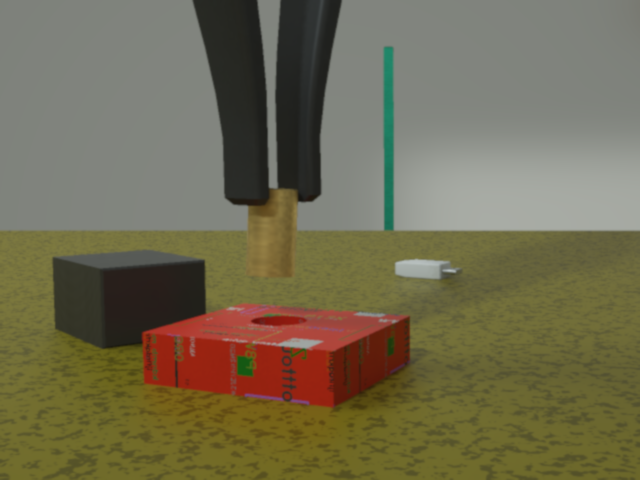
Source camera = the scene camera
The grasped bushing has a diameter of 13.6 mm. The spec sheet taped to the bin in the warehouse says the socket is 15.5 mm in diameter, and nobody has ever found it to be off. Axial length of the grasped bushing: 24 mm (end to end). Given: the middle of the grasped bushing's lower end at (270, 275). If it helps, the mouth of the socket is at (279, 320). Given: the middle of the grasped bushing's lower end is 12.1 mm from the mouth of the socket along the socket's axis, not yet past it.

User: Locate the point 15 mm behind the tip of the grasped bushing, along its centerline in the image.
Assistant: (272, 221)
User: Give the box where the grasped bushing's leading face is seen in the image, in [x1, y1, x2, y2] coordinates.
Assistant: [245, 273, 294, 277]
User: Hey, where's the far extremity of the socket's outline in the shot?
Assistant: (278, 315)
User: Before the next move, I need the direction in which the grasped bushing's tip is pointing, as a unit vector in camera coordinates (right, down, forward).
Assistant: [-0.04, 1.00, 0.04]
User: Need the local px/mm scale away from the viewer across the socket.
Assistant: 0.7
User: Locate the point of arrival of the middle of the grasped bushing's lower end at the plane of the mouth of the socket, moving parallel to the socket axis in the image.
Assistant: (270, 318)
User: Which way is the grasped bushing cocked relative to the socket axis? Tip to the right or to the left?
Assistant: Left
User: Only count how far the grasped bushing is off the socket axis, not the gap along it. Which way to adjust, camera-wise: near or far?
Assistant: Near.
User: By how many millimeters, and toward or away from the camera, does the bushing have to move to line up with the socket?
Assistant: 3 mm toward the camera.
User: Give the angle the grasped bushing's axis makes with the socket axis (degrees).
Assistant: 4
